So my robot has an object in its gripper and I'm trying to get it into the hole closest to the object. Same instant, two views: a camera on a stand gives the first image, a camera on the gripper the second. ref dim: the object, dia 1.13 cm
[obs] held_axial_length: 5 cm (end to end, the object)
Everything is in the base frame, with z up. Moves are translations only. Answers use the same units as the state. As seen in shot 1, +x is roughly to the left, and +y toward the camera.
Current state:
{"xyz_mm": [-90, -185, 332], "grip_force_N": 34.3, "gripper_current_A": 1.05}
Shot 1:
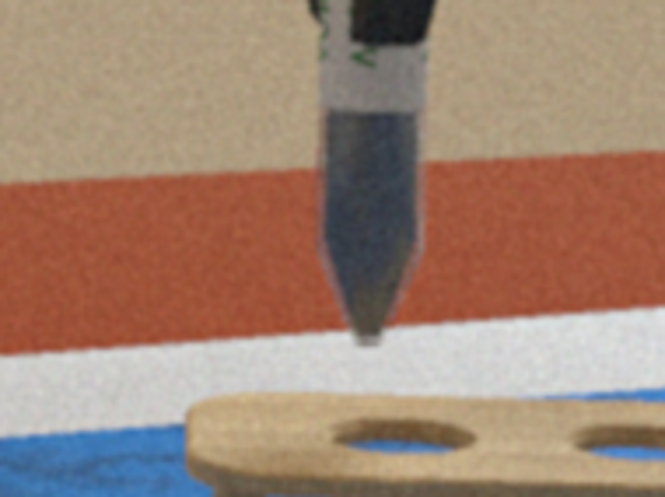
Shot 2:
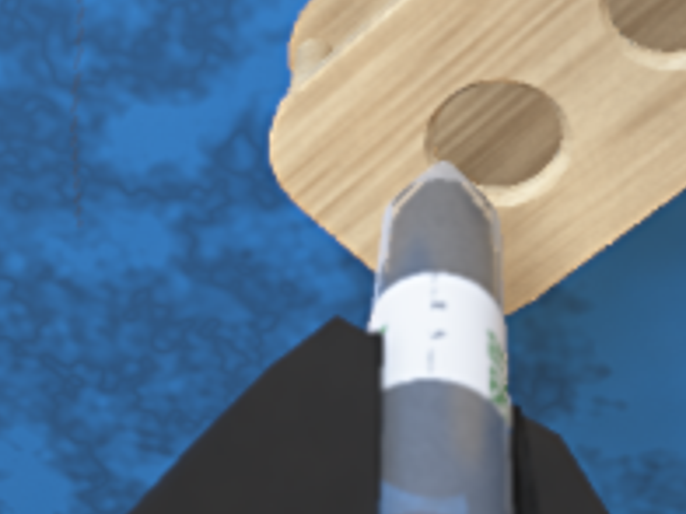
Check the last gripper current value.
1.05 A
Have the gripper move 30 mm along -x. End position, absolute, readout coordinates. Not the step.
[-120, -185, 332]
